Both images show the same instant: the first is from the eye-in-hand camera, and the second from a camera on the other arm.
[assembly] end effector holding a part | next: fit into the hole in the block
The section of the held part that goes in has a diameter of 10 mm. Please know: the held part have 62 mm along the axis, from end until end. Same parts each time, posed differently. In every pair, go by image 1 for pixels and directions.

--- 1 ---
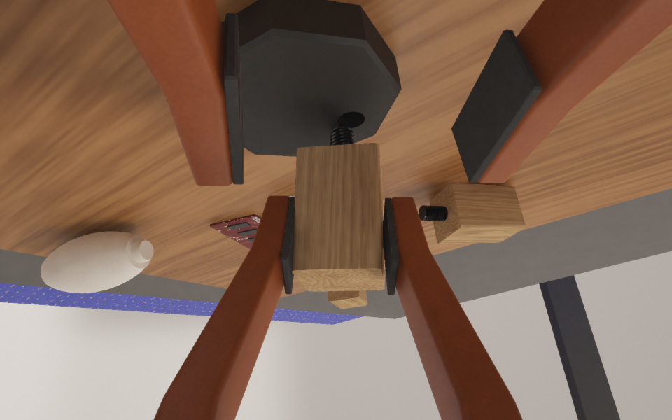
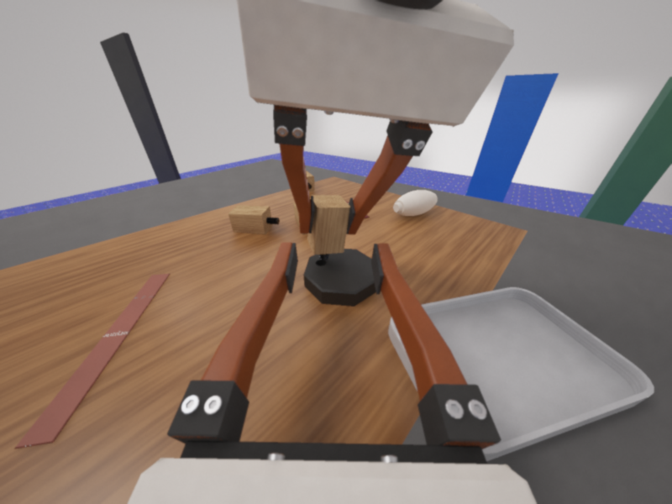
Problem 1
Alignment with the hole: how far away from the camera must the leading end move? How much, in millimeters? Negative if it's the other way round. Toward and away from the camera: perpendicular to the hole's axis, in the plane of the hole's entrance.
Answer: -5.3
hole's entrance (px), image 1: (351, 120)
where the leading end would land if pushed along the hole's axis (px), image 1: (342, 129)

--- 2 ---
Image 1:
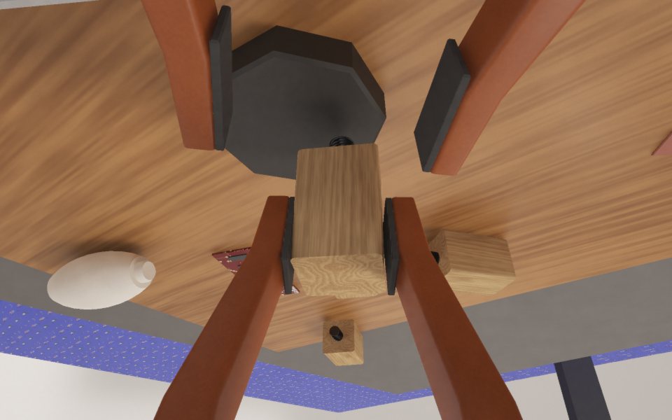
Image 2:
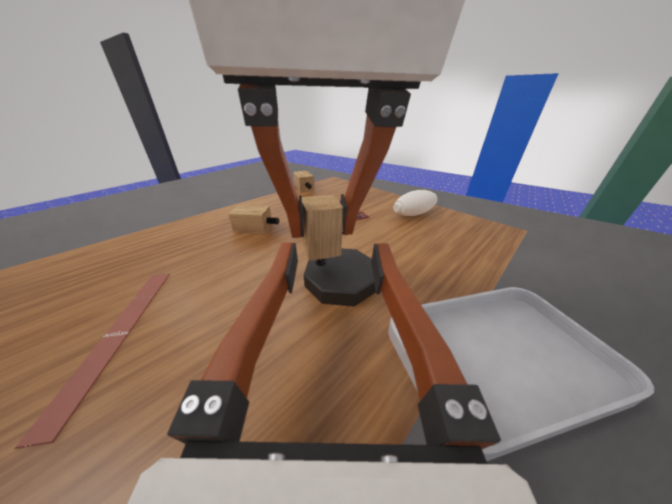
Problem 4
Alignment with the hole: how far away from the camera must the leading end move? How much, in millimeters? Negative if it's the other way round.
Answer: 7.1
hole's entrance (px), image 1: (341, 145)
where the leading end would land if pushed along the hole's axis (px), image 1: (342, 133)
